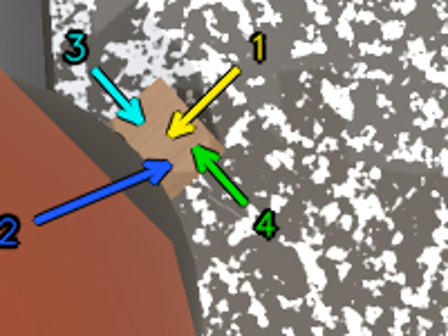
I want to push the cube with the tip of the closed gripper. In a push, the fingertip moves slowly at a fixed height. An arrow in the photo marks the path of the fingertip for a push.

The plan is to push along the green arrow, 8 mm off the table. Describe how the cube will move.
It slides, and turns counterclockwise by about 20° (seen from above).
